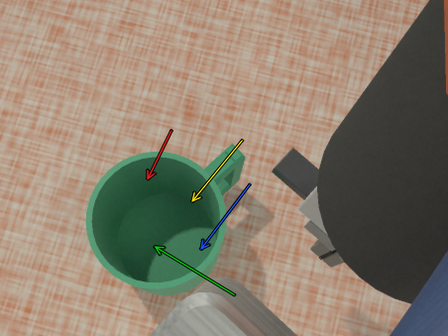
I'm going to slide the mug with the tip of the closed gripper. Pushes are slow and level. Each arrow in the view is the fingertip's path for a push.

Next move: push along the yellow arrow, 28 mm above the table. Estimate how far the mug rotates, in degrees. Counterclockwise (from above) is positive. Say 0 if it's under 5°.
0
